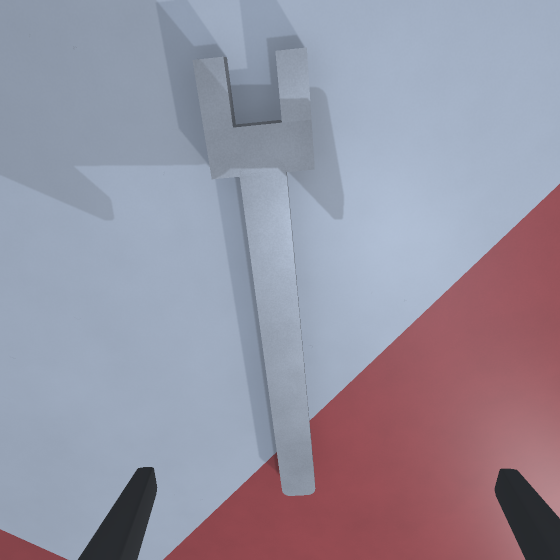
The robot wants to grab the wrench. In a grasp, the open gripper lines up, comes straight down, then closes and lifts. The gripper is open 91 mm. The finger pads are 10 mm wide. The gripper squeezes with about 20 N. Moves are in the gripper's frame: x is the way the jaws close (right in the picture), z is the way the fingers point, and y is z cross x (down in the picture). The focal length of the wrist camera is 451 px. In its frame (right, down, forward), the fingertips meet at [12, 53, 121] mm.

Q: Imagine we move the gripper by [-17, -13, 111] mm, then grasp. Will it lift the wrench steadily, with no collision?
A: Yes

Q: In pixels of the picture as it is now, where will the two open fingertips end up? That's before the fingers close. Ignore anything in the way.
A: [178, 269] and [369, 269]

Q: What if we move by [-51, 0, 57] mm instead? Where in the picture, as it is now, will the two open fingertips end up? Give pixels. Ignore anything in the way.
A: [62, 356] and [299, 356]

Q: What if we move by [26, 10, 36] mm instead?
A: [259, 415] and [522, 415]

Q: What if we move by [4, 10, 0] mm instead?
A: [175, 503] and [505, 505]

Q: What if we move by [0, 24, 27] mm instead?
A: [184, 465] and [450, 466]

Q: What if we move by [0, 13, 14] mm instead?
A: [173, 468] and [468, 470]

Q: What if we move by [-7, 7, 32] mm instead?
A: [163, 416] and [433, 417]
